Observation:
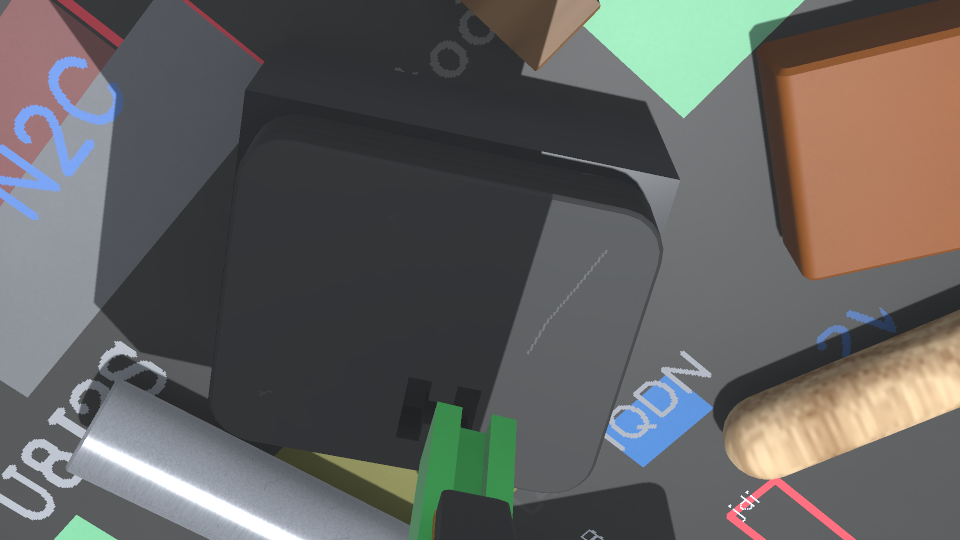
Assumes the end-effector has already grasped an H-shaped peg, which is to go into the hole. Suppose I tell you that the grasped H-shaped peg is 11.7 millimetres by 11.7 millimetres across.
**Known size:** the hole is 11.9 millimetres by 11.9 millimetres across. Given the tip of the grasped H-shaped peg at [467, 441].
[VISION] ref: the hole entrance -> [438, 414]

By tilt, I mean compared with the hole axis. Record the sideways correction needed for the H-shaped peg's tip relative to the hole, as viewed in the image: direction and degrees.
Left, 3°

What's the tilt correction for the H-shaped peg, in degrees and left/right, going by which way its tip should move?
3° left

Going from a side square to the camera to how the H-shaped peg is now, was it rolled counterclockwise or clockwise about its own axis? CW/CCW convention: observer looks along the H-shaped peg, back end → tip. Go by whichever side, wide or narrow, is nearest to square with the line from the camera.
Clockwise

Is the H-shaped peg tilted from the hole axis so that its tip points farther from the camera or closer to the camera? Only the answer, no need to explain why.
Closer

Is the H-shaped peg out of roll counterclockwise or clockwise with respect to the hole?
Clockwise

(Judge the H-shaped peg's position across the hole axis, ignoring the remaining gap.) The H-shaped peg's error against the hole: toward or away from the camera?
Toward

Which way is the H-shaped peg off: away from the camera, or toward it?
toward
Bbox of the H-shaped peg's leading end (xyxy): [420, 403, 516, 476]
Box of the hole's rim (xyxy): [395, 378, 481, 448]
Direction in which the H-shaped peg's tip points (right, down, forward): [0.06, -0.51, 0.86]
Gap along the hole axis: 16.0 mm
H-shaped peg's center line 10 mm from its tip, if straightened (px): [466, 484]
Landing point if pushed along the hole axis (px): [469, 381]
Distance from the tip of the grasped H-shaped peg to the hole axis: 8.1 mm
